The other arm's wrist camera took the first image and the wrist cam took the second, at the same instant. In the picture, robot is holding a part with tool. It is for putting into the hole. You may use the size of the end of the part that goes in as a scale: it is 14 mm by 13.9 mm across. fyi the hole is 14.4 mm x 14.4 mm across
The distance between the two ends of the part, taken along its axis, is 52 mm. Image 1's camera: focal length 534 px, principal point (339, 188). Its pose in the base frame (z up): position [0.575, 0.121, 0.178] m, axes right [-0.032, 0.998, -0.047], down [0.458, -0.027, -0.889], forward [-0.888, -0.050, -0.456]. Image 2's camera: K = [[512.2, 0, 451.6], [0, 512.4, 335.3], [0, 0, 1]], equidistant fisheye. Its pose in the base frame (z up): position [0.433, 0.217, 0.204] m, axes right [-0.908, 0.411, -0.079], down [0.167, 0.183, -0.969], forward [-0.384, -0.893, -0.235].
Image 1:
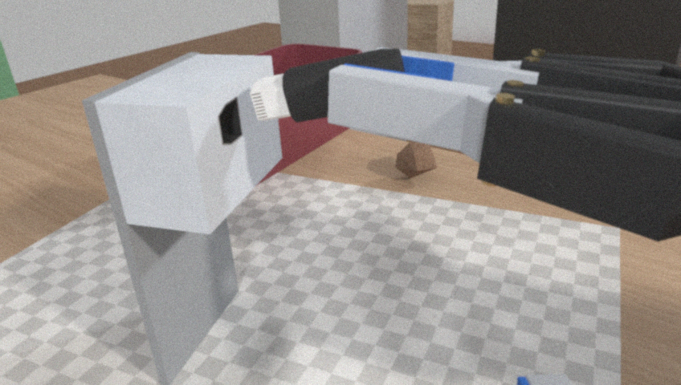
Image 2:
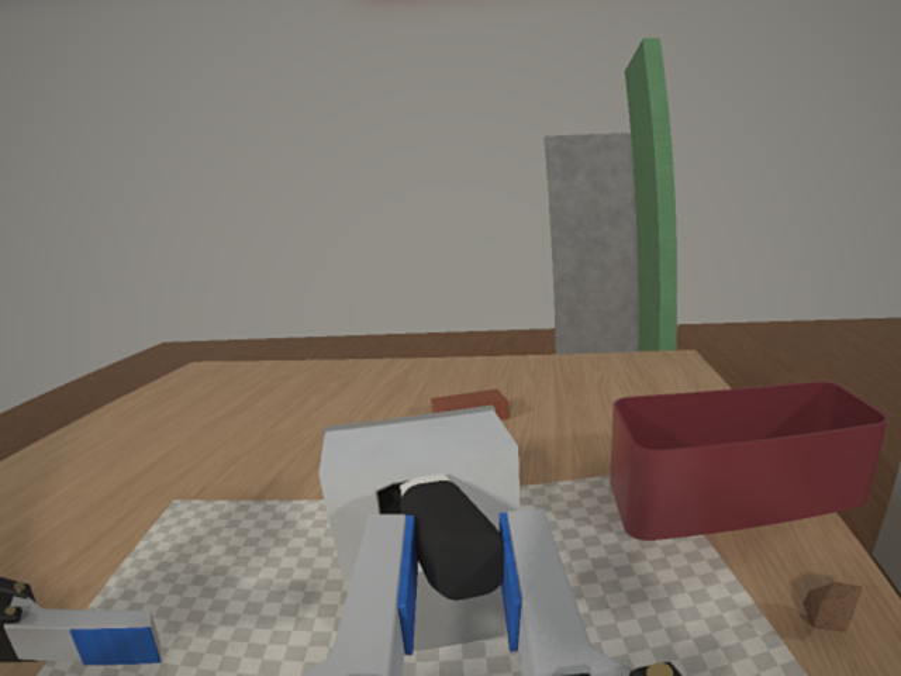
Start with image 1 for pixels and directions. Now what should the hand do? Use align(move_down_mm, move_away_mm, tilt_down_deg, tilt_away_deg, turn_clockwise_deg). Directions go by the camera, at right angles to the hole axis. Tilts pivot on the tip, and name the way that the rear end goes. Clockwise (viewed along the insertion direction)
align(8.3, -5.0, 13, -2, -2)
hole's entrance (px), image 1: (230, 123)
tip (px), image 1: (260, 101)
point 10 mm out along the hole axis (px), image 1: (255, 124)
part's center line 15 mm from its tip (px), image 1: (298, 94)
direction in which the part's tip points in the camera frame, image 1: [-0.95, 0.13, 0.27]
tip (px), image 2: (423, 496)
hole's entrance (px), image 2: (399, 501)
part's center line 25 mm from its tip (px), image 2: (442, 525)
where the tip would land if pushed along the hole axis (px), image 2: (420, 483)
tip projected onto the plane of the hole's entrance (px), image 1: (237, 100)
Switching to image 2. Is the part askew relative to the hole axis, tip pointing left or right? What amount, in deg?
6.7° left
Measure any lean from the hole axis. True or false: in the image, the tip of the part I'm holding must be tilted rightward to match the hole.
True
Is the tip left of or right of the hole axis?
right
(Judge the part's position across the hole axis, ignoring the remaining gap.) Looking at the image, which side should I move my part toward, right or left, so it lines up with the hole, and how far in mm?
Left, 7.8 mm
